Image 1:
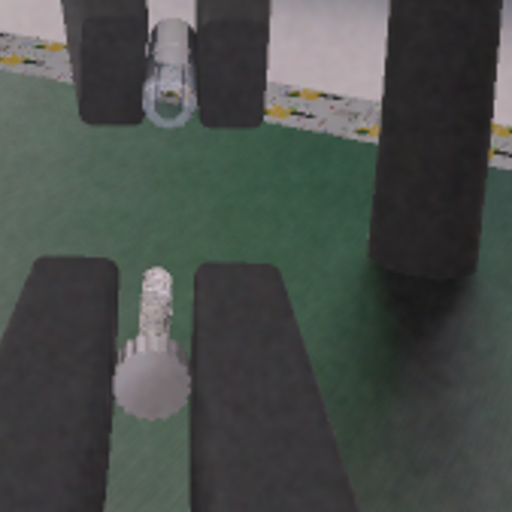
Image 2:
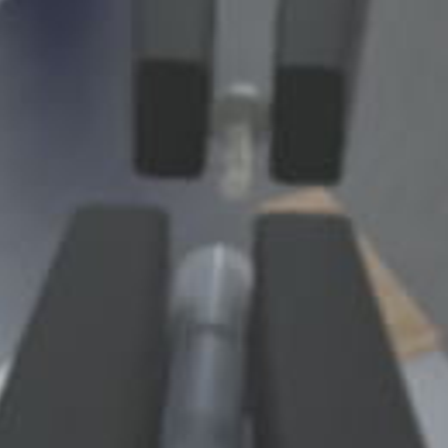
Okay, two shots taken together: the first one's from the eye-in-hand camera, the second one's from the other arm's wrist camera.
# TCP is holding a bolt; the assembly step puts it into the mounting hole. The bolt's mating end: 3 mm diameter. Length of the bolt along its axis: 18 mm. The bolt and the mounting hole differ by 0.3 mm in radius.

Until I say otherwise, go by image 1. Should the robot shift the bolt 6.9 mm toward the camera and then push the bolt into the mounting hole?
Yes. It's already straight, so go ahead.
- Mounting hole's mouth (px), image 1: [168, 105]
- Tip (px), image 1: [157, 280]
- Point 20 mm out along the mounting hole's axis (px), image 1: [163, 178]
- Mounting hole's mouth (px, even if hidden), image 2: [217, 277]
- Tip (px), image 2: [234, 186]
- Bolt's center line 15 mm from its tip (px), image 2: [240, 123]
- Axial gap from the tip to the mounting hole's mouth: 28.8 mm
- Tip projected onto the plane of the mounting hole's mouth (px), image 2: [217, 350]
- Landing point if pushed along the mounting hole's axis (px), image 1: [165, 159]
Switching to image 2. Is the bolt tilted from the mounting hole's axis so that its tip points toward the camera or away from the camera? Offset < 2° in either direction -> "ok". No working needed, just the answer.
ok
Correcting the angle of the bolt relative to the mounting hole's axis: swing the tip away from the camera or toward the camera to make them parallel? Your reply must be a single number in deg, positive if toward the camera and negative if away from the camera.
-1
